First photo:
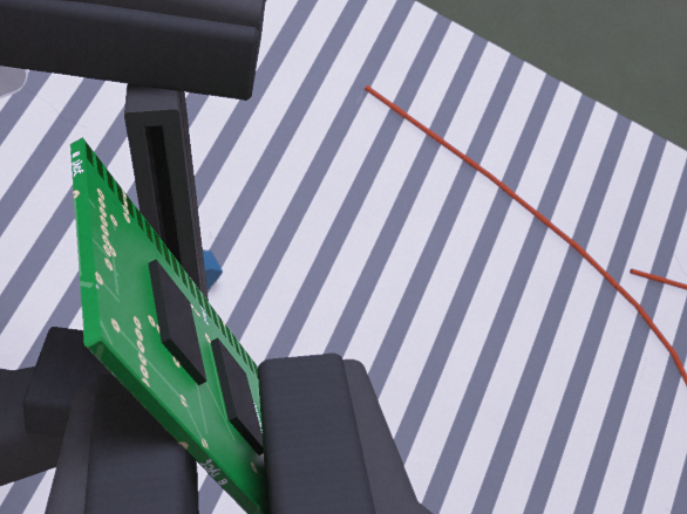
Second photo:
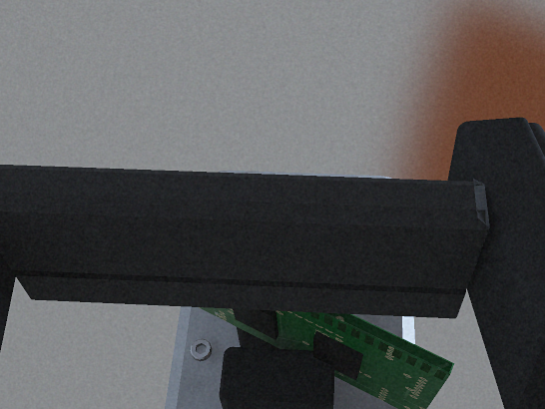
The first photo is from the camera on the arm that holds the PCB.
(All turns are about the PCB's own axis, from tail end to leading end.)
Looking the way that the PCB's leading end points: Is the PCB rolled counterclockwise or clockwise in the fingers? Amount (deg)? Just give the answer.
23° counterclockwise
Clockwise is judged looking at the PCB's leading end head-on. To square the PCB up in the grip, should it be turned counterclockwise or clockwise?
Counterclockwise
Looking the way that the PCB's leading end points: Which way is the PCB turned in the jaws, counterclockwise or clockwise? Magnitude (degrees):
23° counterclockwise
